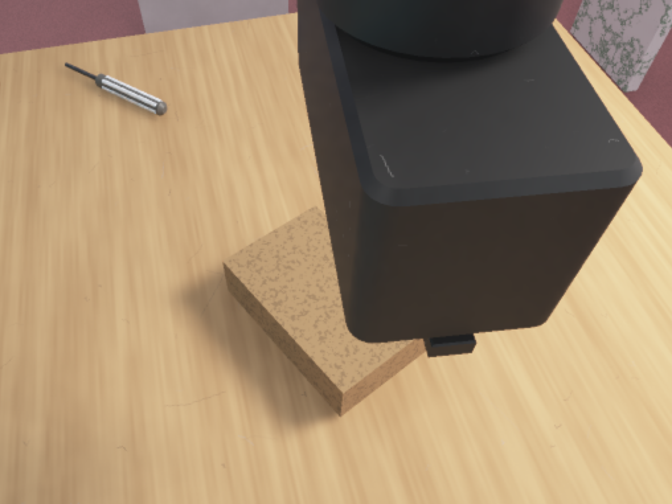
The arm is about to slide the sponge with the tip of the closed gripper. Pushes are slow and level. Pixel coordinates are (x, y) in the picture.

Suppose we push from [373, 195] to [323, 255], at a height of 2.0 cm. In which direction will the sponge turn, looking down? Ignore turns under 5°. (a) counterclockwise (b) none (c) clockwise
a
